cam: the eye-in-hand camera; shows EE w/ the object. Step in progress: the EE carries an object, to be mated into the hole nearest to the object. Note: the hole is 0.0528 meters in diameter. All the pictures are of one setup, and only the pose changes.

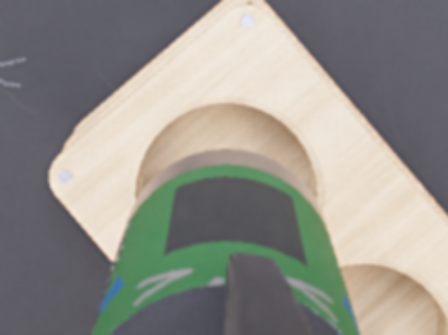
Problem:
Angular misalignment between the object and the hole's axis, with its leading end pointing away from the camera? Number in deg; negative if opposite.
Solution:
0

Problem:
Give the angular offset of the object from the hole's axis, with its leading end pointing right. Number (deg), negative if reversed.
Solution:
0

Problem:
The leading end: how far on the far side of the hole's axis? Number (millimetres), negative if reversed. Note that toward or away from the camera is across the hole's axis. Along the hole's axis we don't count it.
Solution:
0.0

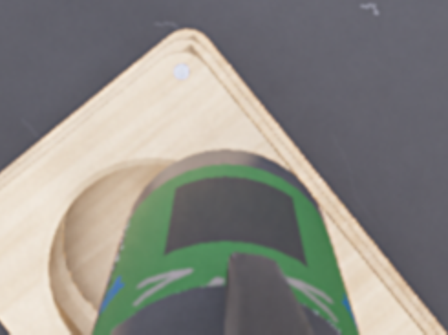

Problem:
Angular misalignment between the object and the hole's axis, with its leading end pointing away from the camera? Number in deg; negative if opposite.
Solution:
0

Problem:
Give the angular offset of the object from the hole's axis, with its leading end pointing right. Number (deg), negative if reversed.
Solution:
0

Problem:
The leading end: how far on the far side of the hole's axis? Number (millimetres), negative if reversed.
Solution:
-9.5

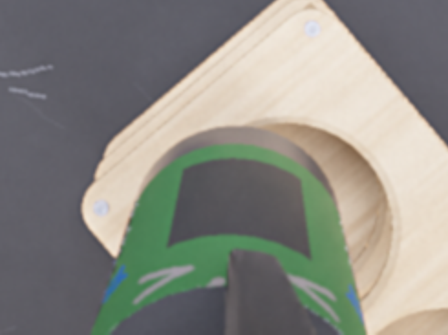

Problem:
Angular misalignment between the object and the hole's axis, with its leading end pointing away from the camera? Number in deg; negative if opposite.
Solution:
-2

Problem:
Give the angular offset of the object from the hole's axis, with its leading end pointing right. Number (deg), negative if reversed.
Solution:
1

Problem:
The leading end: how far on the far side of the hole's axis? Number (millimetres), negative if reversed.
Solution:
-4.1

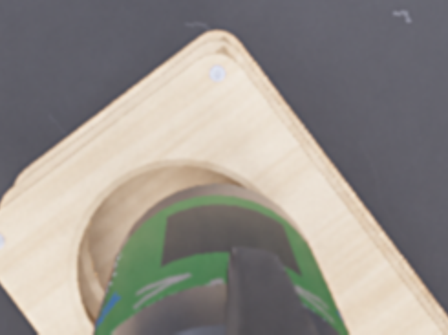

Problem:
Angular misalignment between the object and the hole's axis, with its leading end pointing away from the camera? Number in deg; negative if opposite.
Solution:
6

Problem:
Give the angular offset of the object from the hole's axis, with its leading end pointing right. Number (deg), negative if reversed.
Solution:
-1

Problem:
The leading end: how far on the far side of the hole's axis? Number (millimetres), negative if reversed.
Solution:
0.8

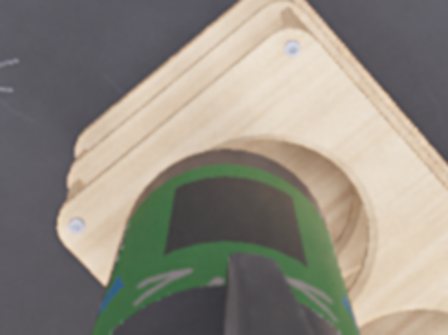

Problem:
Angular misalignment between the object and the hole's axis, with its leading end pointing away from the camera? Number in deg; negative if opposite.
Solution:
11

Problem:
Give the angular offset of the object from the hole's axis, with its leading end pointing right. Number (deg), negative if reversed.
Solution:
1

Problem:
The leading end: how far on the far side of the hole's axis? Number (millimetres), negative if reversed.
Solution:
-1.6

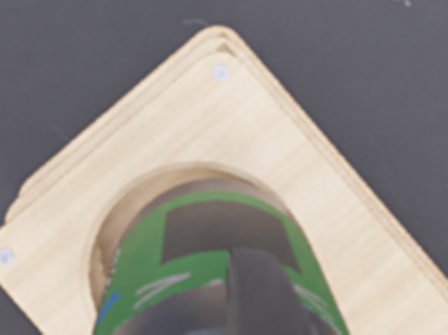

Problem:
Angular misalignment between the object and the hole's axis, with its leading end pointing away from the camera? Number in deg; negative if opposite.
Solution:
6

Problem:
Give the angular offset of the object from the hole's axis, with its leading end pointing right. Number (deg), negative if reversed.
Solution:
-1

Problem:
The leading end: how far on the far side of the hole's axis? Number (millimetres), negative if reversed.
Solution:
0.6

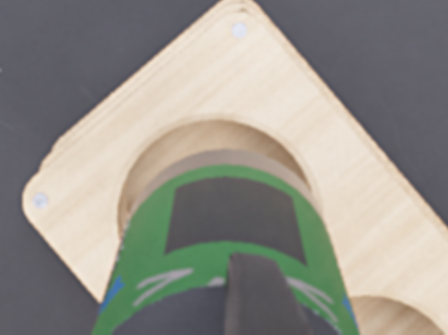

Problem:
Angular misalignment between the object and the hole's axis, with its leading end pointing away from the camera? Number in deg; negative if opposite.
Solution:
0

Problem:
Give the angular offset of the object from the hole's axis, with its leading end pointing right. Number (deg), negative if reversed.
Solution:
0

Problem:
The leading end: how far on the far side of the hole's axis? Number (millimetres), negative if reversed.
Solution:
0.7

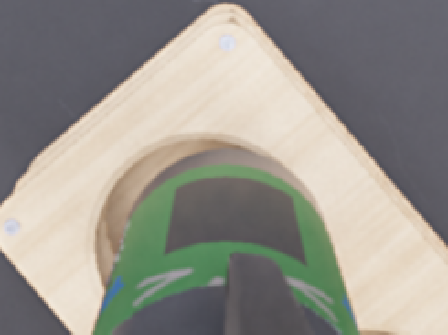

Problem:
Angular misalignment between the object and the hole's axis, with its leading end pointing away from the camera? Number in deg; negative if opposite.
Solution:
0

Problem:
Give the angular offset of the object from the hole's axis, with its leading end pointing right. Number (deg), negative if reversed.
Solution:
0

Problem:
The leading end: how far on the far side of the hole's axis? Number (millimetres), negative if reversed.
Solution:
0.2
